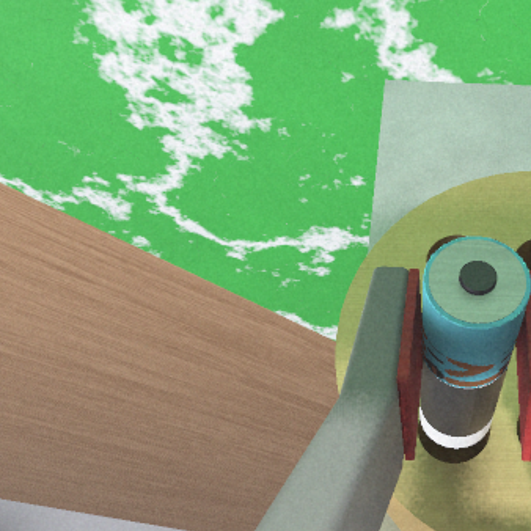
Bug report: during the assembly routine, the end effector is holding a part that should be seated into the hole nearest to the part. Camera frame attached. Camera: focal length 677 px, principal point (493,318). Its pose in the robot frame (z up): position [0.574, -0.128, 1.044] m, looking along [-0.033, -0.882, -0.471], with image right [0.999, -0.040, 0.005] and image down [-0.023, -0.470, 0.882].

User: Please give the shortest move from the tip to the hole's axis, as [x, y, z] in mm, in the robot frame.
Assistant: [-0.4, 0.0, 1.1]

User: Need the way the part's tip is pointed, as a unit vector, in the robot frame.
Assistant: [-0.14, -0.99, 0.00]

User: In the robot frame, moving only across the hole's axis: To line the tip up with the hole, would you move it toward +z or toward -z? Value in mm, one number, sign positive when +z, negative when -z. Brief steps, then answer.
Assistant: Move to the right ≈ -0.4 mm, along [1.00, -0.10, 0.00]
Move further from the camera ≈ -1.1 mm, along [0.00, 0.00, -1.00]
z: -0.4 × 0.0 + -1.1 × -1.0 = 1.1 mm
=> 1.1

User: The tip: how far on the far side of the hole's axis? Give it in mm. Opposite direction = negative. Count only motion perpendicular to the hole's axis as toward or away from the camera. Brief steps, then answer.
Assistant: Tip at (456,413), hole at (454,427)
Gap along the axis ≈ 7.7 mm
Pushed straight in, it lands at (455,423)
Its miss has a component of 4.0 px further from the camera
Scale that way ≈ 3.66 px/mm
Offset = 4.0 / 3.66 = 1.1 mm
=> 1.1

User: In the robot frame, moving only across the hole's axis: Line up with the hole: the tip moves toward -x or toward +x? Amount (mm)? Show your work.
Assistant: Move to the right ≈ -0.4 mm, along [1.00, -0.10, 0.00]
Move further from the camera ≈ -1.1 mm, along [0.00, 0.00, -1.00]
x: -0.4 × 1.0 + -1.1 × 0.0 = -0.4 mm
=> 0.4 mm -x

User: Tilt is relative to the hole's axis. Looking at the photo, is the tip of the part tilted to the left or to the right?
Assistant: To the left.

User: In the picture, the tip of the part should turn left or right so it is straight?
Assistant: right

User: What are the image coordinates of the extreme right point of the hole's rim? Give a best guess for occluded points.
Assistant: (490,428)

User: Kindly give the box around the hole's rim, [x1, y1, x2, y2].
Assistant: [417, 393, 490, 463]

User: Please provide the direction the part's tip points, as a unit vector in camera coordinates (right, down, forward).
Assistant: [-0.10, 0.47, 0.88]

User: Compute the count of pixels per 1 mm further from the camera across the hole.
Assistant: 3.7
